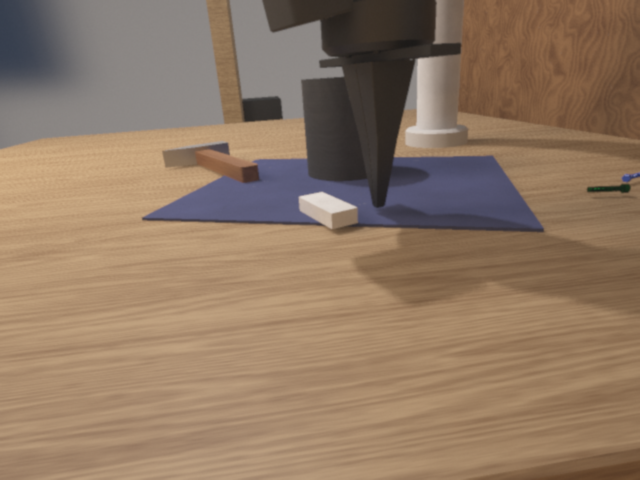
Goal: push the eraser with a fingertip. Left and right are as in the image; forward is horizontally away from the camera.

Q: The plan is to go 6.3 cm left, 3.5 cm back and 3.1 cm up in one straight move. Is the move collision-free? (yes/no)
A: yes
